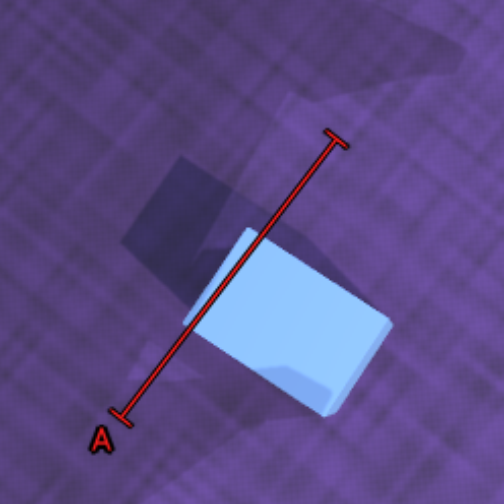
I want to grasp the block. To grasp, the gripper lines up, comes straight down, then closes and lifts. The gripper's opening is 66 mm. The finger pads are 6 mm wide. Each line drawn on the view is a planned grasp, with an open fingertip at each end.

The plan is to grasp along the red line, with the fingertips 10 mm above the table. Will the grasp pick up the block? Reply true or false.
true
